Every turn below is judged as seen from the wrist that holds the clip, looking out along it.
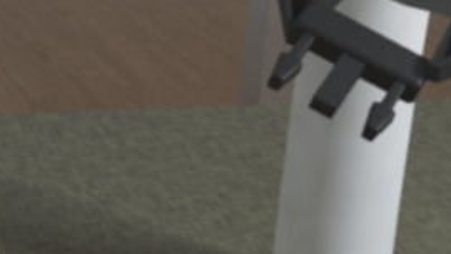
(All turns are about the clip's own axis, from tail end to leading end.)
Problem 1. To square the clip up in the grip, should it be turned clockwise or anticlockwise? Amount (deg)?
clockwise, 15 degrees
